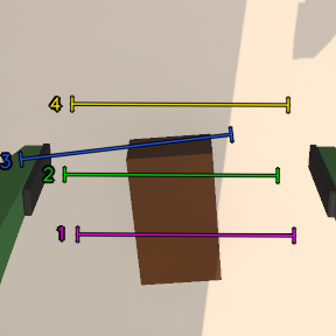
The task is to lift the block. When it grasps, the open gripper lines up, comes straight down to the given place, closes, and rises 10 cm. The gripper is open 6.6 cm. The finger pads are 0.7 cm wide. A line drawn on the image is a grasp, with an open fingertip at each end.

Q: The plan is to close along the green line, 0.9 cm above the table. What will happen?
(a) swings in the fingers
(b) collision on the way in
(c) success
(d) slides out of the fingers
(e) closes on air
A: c
